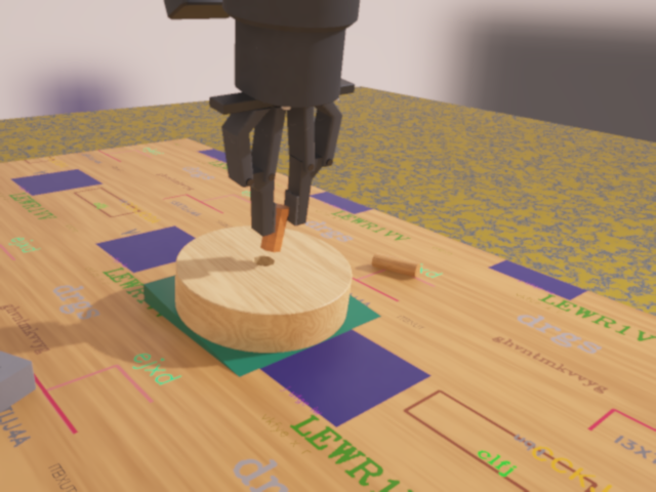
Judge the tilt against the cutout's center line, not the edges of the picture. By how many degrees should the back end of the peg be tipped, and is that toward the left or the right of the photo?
6.1°, toward the left.

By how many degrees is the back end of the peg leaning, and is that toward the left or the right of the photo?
6.1°, toward the right.

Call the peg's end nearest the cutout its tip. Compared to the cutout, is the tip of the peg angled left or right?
Left.

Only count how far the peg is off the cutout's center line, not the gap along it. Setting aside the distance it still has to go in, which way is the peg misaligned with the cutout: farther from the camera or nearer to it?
Nearer

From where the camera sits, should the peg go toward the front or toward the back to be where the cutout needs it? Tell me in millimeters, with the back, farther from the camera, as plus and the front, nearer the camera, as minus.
+3.4 mm

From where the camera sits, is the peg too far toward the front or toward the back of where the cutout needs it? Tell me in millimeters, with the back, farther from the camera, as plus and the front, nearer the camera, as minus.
-3.4 mm

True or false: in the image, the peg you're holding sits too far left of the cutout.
False

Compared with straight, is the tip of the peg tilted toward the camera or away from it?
The tip is tilted 11.8° toward the camera.

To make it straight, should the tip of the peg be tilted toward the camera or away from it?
The tip should be tilted 11.8° away from the camera.

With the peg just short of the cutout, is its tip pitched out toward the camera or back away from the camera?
Out toward the camera
